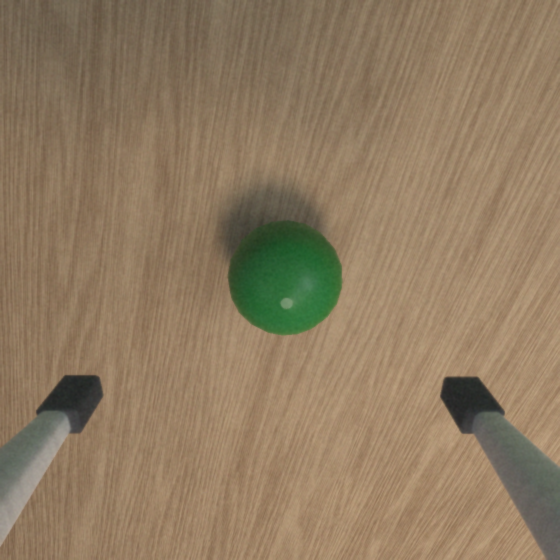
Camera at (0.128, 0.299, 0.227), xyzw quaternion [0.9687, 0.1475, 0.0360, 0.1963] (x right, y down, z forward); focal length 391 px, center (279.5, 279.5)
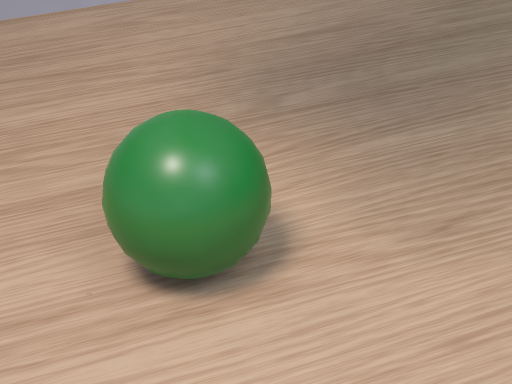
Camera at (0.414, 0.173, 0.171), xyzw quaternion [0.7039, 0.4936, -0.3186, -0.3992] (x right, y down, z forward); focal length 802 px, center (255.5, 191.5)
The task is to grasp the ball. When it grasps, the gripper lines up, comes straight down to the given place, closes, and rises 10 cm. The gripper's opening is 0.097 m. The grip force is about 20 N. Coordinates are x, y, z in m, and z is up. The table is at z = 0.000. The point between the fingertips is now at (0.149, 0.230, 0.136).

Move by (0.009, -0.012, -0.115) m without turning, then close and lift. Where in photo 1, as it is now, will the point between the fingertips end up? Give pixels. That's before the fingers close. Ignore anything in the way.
(282, 277)

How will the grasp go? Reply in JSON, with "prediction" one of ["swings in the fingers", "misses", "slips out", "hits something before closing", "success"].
{"prediction": "success"}

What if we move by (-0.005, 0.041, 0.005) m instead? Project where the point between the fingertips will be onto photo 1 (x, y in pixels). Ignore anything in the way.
(304, 260)

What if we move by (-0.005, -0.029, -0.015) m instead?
(235, 421)

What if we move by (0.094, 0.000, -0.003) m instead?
(550, 448)

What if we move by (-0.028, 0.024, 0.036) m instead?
(157, 375)
